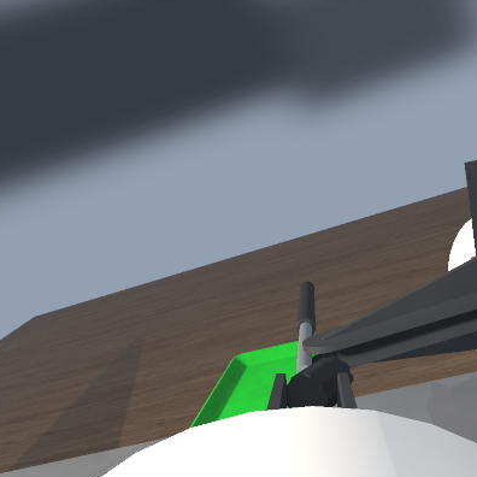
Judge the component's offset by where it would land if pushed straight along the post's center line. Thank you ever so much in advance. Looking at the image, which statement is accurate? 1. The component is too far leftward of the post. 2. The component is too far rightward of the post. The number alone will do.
2

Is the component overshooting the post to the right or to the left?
right

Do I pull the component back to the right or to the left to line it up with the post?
left

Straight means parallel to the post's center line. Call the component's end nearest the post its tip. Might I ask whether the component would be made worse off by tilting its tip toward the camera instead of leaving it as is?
No

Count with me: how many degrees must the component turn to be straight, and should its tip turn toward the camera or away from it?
3 degrees, toward the camera.

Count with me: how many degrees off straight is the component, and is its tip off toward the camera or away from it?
3 degrees, away from the camera.

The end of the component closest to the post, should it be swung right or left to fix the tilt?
It should be swung left.
